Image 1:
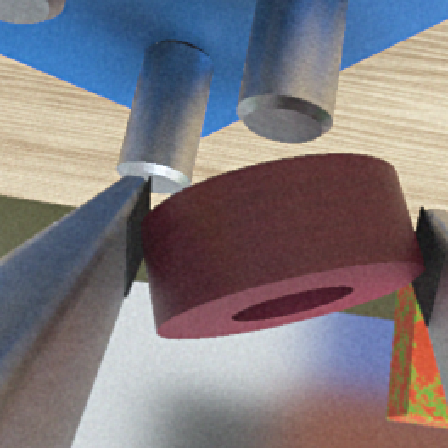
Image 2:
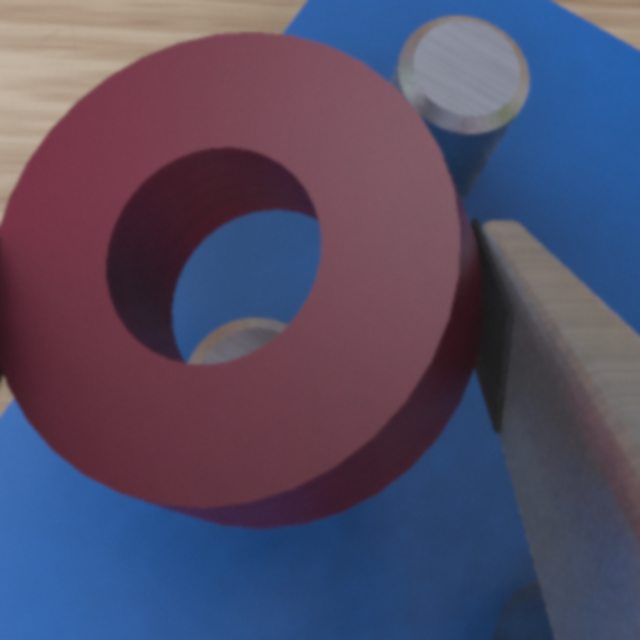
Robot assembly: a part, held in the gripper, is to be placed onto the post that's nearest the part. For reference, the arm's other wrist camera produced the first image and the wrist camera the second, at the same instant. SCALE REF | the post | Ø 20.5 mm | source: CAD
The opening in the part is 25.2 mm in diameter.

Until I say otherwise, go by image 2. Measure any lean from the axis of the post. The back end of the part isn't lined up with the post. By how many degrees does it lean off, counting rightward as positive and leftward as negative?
-21°

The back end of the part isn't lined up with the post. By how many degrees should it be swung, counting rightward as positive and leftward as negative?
+21°

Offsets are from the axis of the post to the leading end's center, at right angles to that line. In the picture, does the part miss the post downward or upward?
It misses upward in the picture.
